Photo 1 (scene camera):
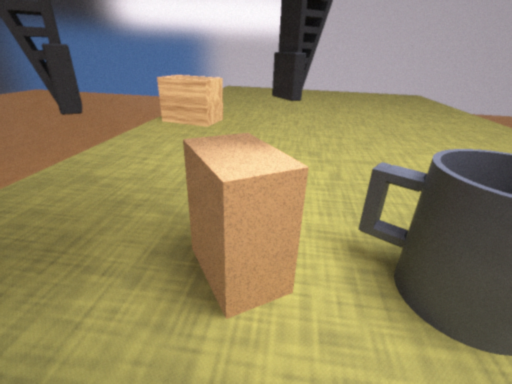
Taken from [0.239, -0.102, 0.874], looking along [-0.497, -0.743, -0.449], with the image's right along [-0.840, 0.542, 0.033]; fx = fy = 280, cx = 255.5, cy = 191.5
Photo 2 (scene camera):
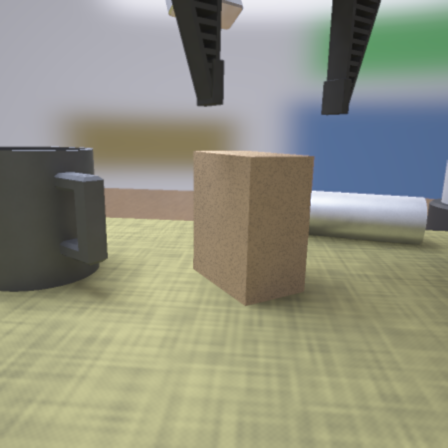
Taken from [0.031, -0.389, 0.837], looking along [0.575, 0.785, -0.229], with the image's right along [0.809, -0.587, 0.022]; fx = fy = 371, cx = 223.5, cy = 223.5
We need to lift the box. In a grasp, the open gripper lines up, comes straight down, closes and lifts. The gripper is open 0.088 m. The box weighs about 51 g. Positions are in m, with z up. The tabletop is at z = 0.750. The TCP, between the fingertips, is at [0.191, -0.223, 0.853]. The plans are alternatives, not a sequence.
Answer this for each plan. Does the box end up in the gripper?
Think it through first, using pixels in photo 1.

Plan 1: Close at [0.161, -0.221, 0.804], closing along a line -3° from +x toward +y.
Open fingertips: [176, 206] and [314, 176]
Their height above the table: 0.054 m
Way in: clear.
The fingers overlap it by 0.024 m from their tips.
Width at the pads: 0.040 m
Once gripped, the pads press on it head-on.
Weight: about 51 g
Center of mass: [238, 216], 0.001 m horizontally from the middle of where it's gripped
The pads can hold that.
Answer: Yes

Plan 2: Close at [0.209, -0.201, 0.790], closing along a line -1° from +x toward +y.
Open fingertips: [72, 294] and [268, 230]
Their height above the table: 0.040 m
Way in: a finger hits the box at [283, 168].
Answer: No

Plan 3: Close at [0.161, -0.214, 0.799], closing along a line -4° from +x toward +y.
Open fingertips: [182, 220] and [321, 186]
Their height above the table: 0.049 m
Way in: clear.
The fingers overlap it by 0.029 m from their tips.
Width at the pads: 0.041 m
Once gripped, the pads press on it head-on.
Weight: about 51 g
Center of mass: [238, 216], 0.006 m horizontally from the middle of where it's gripped
The pads can hold that.
Answer: Yes

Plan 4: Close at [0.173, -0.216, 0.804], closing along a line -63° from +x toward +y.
Open fingertips: [178, 178] and [319, 222]
Their height above the table: 0.054 m
Way in: clear.
The fingers overlap it by 0.024 m from their tips.
Width at the pads: 0.075 m
Once gripped, the pads press on it head-on.
Weight: about 51 g
Center of mass: [238, 216], 0.004 m horizontally from the middle of where it's gripped
The pads can hold that.
Answer: Yes

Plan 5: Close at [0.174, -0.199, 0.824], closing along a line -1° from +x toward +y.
Open fingertips: [159, 195] and [329, 159]
Their height above the table: 0.074 m
Way in: clear.
The fingers overlap it by 0.004 m from their tips.
Width at the pads: 0.042 m
Once gripped, the pads press on it head-on.
Weight: about 51 g
Center of mass: [238, 216], 0.023 m horizontally from the middle of where it's gripped
The pads can hold that.
Answer: Yes

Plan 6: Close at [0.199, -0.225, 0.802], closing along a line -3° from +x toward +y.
Open fingertips: [89, 228] and [261, 189]
Their height above the table: 0.052 m
Way in: a finger hits the box at [272, 151].
Answer: No

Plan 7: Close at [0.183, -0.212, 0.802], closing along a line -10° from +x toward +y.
Open fingertips: [133, 226] and [302, 196]
Their height above the table: 0.052 m
Way in: clear.
The fingers overlap it by 0.026 m from their tips.
Width at the pads: 0.041 m
Once gripped, the pads press on it head-on.
Weight: about 51 g
Center of mass: [238, 216], 0.011 m horizontally from the middle of where it's gripped
The pads can hold that.
Answer: Yes

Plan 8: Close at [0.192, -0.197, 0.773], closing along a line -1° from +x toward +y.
Open fingertips: [132, 313] and [295, 249]
Their height above the table: 0.023 m
Way in: clear.
The fingers overlap it by 0.055 m from their tips.
Width at the pads: 0.044 m
Once gripped, the pads press on it about 10° from head-on.
Weight: about 51 g
Center of mass: [238, 216], 0.027 m horizontally from the middle of where it's gripped
The pads can hold that.
Answer: Yes
